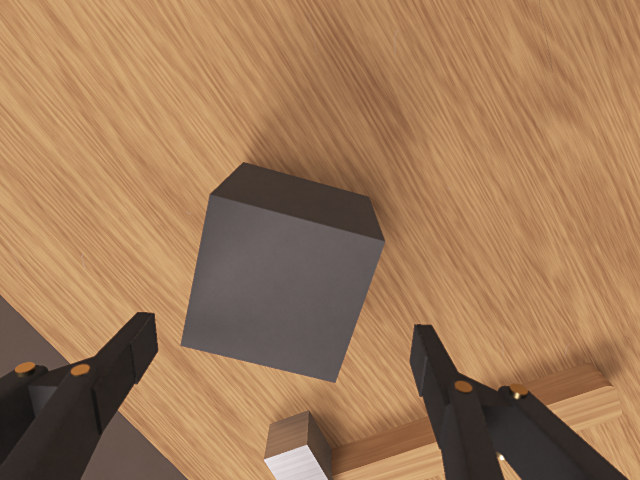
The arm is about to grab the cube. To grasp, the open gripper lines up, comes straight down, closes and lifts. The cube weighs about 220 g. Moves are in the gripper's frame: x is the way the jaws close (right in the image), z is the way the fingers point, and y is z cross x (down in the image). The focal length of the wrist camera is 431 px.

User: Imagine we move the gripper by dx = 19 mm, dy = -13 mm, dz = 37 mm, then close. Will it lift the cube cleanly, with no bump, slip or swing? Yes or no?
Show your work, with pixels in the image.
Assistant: Open fingertips: (230, 261) and (444, 270)
Their height above the table: 33 mm
Way in: a finger hits the cube at (215, 310).
Answer: No

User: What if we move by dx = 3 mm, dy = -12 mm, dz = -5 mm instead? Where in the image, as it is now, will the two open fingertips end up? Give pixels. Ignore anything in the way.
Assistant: (157, 310) and (426, 322)

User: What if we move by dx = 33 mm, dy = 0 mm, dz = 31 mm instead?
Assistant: (260, 296) and (475, 305)

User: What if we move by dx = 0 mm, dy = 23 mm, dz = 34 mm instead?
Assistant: (189, 335) and (391, 344)

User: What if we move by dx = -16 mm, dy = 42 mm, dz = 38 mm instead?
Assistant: (161, 362) and (353, 371)

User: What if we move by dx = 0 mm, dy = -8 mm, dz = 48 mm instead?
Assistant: (194, 259) and (394, 268)

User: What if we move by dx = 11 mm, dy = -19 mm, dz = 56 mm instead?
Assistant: (220, 233) and (417, 241)

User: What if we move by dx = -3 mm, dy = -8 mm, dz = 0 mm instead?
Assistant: (146, 312) and (406, 323)

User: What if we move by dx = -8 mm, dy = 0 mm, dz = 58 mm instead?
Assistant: (184, 265) and (372, 274)
